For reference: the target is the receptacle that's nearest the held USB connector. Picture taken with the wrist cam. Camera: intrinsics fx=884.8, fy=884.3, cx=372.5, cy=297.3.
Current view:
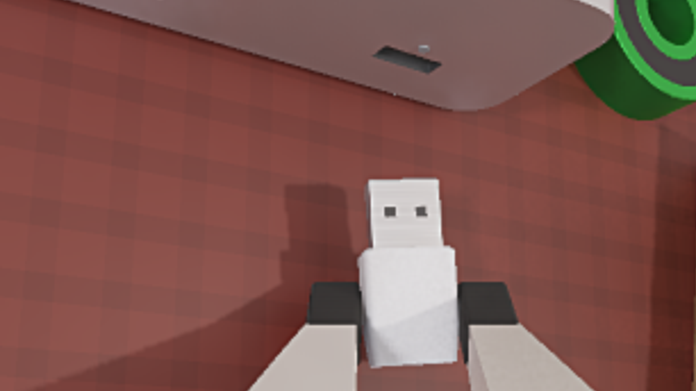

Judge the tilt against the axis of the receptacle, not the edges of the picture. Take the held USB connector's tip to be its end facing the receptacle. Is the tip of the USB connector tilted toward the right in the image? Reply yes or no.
no

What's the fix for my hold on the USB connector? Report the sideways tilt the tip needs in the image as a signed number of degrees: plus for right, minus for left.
4°

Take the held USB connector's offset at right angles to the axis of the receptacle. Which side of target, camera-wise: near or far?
Near.

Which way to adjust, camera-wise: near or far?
Far.

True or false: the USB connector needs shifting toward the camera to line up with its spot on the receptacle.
False

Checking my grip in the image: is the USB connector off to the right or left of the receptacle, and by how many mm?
Left, 1 mm

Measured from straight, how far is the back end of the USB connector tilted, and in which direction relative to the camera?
7°, away from the camera
